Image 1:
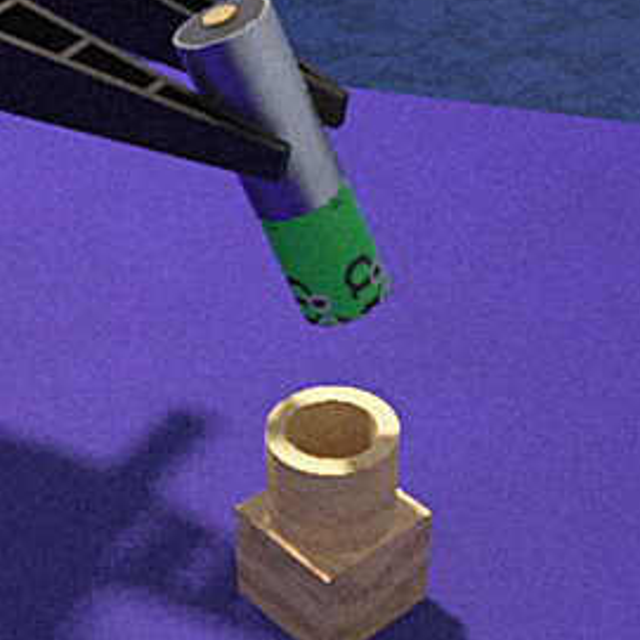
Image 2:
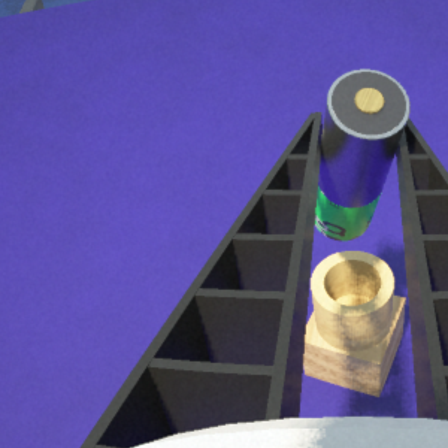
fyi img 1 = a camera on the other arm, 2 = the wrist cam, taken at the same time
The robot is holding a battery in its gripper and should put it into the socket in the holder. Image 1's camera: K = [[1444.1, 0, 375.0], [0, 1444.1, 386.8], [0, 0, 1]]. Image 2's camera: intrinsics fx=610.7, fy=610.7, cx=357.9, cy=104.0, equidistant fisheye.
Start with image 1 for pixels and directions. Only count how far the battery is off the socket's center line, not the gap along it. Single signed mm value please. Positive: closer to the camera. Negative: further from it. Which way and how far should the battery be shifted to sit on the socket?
2

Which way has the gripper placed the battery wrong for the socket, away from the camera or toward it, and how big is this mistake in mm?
Away from the camera, 2 mm.

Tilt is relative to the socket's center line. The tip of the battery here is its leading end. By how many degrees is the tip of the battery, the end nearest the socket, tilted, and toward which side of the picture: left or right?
21° to the right

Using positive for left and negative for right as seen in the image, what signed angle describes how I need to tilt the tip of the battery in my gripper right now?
21°

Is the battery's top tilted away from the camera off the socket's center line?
yes

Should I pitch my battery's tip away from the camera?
Yes.

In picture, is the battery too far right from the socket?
Yes
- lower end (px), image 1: (346, 298)
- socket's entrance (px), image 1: (332, 428)
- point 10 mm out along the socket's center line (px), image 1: (332, 396)
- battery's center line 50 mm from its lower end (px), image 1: (260, 106)
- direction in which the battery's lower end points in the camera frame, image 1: [0.34, 0.75, 0.56]
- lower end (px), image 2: (341, 213)
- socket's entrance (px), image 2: (352, 282)
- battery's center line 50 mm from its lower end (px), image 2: (359, 142)
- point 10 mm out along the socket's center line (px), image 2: (351, 266)
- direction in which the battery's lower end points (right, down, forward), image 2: [-0.12, 0.55, 0.83]
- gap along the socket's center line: 37 mm
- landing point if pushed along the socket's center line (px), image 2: (344, 277)
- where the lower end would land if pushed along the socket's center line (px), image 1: (345, 424)
